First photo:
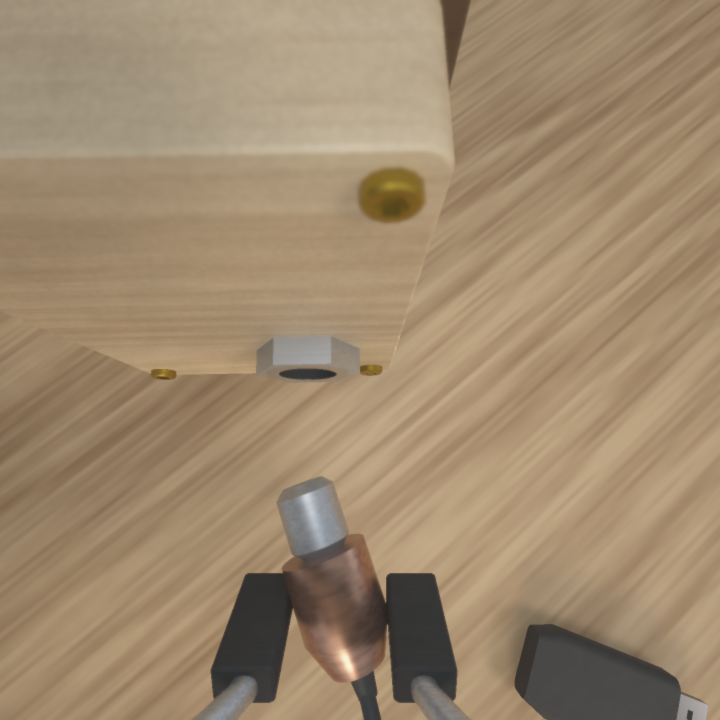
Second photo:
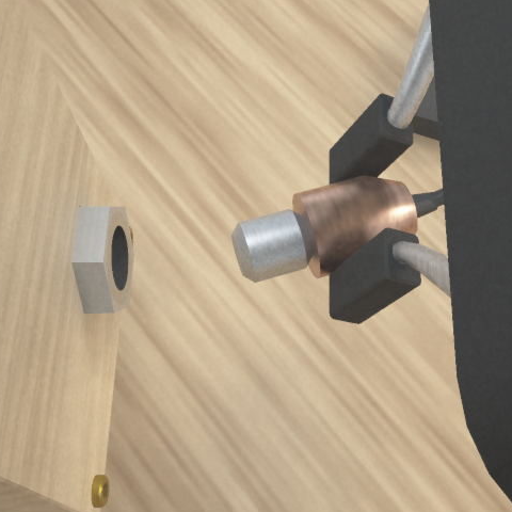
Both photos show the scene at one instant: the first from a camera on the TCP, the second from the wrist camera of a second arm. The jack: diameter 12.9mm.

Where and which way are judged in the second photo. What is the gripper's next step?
Tilt the gripped connector's rear end 14.5° toward the bottom of the picture and 10.9° nearer to the camera, pivoting on its tip. Shift the gripped connector 2 mm further from the camera. Then guide it straight in.
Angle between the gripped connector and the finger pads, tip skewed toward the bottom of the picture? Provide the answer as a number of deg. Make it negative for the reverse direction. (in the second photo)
+19.1
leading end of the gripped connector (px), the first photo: (302, 483)
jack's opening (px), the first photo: (308, 374)
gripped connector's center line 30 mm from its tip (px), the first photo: (349, 633)
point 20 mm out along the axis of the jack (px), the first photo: (307, 466)
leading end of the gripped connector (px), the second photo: (237, 255)
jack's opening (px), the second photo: (120, 258)
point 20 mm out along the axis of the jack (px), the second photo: (221, 256)
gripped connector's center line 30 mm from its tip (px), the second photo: (381, 215)
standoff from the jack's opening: 23 mm
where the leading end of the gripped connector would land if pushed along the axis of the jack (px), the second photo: (117, 257)
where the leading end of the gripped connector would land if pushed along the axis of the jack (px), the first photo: (303, 372)
